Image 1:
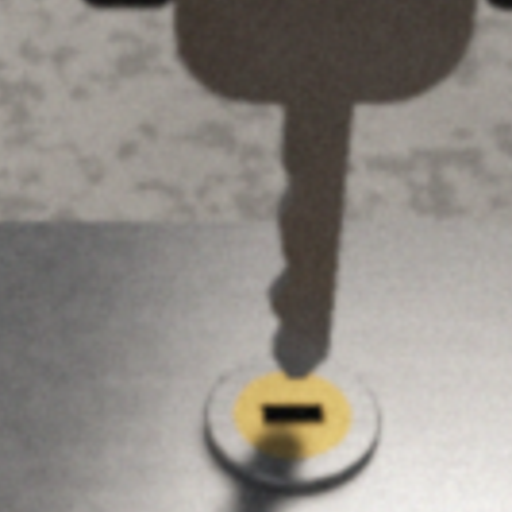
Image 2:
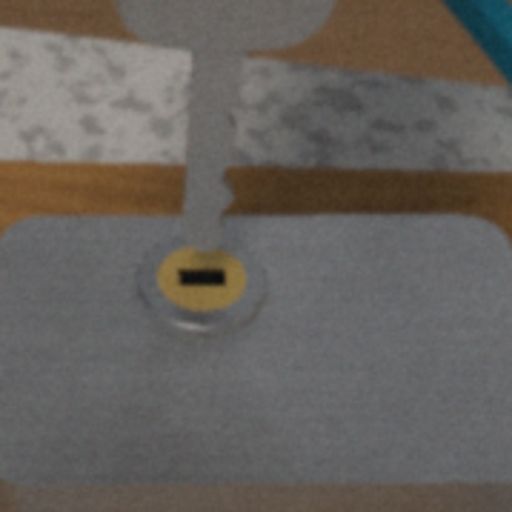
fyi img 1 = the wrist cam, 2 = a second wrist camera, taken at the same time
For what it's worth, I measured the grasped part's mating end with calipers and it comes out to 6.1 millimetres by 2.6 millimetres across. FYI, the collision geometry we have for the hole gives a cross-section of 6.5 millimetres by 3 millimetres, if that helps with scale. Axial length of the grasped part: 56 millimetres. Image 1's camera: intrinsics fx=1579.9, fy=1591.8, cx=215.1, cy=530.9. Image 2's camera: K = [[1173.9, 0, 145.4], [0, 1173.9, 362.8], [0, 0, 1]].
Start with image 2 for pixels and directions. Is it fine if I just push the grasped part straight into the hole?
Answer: Yes. It's lined up and straight, so slide it straight in.
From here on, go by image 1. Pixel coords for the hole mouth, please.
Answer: [292, 414]
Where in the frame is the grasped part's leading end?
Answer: [295, 369]
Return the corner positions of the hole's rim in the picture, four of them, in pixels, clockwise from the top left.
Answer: [260, 403], [323, 403], [325, 425], [261, 425]
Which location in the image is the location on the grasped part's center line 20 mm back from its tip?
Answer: [307, 208]
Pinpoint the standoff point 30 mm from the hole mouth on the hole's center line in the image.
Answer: [311, 176]
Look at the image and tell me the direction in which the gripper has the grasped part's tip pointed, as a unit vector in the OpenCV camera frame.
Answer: [-0.02, 0.63, 0.78]
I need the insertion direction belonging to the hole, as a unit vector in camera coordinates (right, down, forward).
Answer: [-0.02, 0.63, 0.78]
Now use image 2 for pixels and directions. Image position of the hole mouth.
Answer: [201, 277]
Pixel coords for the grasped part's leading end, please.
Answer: [205, 244]
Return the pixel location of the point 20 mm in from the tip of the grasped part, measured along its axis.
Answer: [214, 126]
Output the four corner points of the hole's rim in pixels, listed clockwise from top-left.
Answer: [177, 269], [224, 269], [226, 285], [178, 285]
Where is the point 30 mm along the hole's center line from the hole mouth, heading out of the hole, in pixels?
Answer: [215, 102]
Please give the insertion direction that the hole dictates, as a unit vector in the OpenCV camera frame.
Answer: [-0.01, 0.63, 0.78]
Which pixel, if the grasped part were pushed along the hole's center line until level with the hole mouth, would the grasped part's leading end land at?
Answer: [202, 277]
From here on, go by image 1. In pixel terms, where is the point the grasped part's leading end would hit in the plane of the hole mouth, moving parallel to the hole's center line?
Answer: [291, 414]
